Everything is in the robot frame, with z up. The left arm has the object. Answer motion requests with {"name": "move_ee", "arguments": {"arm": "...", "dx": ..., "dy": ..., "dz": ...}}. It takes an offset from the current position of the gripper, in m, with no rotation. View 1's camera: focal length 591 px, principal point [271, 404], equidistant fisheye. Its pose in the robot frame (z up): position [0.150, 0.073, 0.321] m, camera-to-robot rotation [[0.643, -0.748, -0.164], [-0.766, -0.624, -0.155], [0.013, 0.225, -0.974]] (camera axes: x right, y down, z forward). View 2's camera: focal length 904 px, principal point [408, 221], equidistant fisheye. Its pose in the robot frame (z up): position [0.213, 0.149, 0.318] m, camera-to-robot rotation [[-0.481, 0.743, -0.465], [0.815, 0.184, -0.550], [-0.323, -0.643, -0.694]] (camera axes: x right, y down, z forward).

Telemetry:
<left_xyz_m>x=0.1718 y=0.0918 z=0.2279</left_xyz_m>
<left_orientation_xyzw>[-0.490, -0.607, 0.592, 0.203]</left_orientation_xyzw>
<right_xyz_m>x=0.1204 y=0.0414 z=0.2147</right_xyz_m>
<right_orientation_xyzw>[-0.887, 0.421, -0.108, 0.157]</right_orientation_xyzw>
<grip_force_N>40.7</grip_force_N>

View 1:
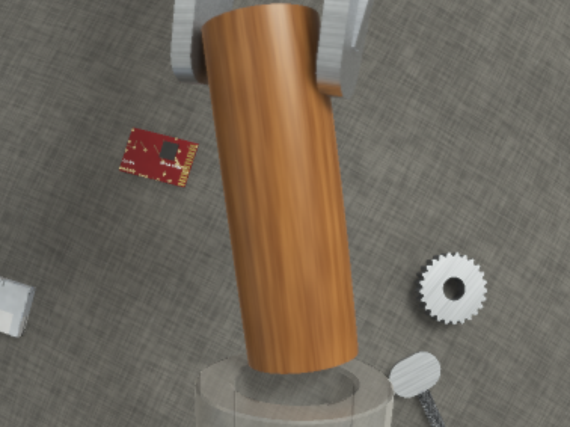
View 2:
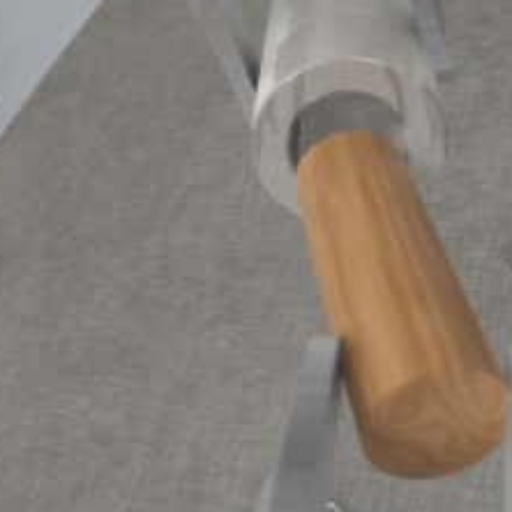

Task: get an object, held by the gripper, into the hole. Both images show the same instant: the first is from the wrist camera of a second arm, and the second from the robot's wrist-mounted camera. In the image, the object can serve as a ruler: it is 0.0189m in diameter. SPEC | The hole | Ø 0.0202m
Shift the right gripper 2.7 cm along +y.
{"name": "move_ee", "arguments": {"arm": "right", "dx": 0.0000, "dy": 0.0270, "dz": 0.0000}}
